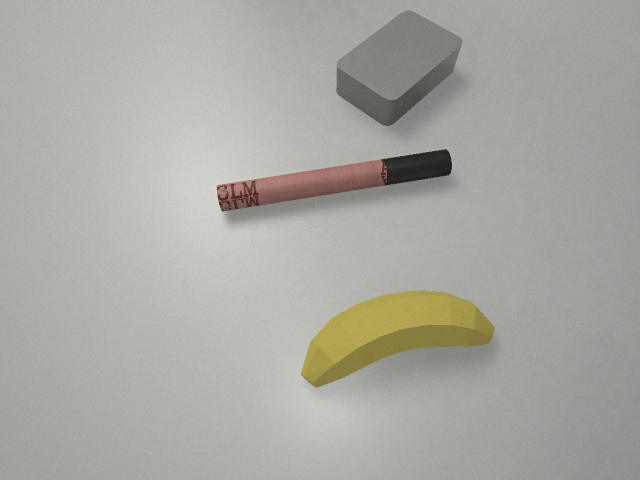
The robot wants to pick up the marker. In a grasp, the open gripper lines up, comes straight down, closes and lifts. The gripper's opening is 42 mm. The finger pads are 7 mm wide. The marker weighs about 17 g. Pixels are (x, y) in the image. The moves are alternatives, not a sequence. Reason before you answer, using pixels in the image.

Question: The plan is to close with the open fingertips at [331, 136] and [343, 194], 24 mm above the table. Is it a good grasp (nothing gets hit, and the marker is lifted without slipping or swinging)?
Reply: Way in: clear.
Between the pads: nothing. They close 8 mm short of it.
Answer: No.

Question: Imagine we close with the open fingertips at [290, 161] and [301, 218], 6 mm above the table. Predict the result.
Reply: Way in: clear.
The fingers overlap it by 10 mm from their tips.
Width at the pads: 15 mm
Once gripped, the pads press on it head-on.
Weight: about 17 g
Center of mass: [335, 179], 25 mm horizontally from the middle of where it's gripped
The pads can hold that.
Answer: It's held firmly, and lifts cleanly.

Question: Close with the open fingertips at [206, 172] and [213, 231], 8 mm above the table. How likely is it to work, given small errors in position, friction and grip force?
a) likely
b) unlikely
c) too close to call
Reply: Way in: clear.
Between the pads: nothing. They close 2 mm to the side of it.
Answer: b
